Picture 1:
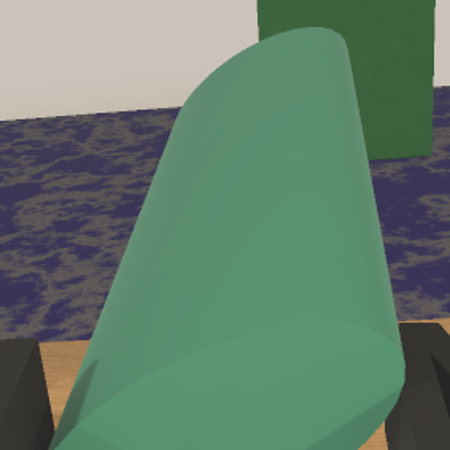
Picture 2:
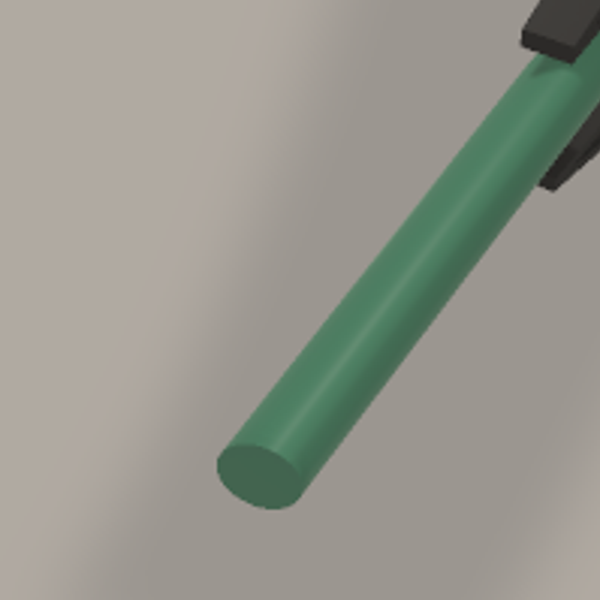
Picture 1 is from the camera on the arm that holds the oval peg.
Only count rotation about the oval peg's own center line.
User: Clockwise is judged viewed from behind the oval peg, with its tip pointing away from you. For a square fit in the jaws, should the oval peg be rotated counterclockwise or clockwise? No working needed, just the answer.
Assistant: Clockwise
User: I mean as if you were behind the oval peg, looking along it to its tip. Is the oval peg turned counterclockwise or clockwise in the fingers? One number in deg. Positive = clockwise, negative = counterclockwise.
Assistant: -29.4
